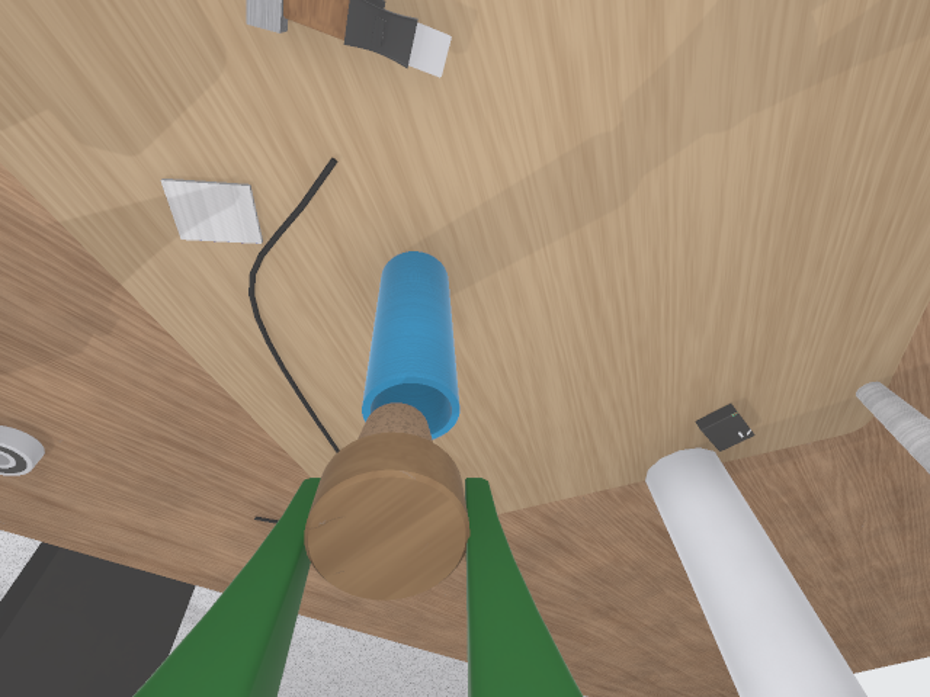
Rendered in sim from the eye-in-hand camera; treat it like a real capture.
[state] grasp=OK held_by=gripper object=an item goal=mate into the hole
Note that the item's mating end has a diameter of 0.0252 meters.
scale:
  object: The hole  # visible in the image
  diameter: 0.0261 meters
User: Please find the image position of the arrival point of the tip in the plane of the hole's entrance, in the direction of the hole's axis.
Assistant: [397, 418]
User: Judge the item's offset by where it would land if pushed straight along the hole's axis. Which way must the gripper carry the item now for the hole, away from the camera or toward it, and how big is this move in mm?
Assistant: Toward the camera, 3.0 mm.
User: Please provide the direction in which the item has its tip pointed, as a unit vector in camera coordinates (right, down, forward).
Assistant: [-0.11, -0.35, 0.93]
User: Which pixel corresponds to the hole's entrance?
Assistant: [411, 412]
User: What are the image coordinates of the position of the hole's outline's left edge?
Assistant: [370, 411]
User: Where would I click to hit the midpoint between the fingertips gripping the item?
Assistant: [397, 483]
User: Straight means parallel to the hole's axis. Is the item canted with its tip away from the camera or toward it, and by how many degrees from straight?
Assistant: Tip away from the camera, 20°
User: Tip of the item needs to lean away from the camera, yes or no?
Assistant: No
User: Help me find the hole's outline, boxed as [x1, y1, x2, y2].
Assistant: [370, 383, 451, 438]
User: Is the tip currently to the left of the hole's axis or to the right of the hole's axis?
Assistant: Left
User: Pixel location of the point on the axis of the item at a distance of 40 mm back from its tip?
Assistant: [390, 521]
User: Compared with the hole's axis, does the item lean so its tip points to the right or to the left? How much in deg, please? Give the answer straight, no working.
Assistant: 0 deg
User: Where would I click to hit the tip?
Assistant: [396, 431]
